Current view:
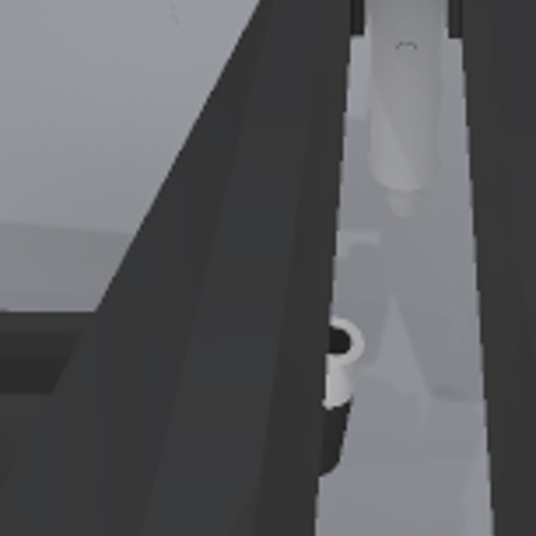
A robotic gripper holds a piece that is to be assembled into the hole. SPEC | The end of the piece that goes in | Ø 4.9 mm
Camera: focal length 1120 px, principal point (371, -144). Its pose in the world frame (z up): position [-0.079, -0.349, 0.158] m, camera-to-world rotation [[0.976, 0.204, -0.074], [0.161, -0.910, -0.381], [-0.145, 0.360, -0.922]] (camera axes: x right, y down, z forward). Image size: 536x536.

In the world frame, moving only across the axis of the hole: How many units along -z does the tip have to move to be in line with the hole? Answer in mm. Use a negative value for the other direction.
3.2

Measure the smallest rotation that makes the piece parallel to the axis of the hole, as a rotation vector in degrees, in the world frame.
[-3, 0, -9]

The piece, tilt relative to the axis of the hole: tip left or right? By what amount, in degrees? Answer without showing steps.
right, 9°

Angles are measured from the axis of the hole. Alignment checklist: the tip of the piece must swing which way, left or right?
left

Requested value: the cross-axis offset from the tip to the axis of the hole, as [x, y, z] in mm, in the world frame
[-5.9, 0.1, -3.2]

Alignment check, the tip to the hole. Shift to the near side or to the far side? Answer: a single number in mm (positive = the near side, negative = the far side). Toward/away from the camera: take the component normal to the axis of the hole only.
-3.2

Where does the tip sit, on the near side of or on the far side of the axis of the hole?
near side

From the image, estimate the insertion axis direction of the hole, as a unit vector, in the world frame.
[0.00, -1.00, -0.02]
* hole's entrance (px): (334, 340)
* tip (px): (405, 209)
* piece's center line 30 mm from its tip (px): (406, 17)
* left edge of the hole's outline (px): (316, 336)
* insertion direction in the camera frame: [-0.16, 0.90, 0.40]
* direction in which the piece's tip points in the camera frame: [0.01, 0.90, 0.43]
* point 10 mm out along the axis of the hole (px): (344, 288)
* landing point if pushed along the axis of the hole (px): (370, 368)
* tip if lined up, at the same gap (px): (365, 183)
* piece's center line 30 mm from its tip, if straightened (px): (447, 15)
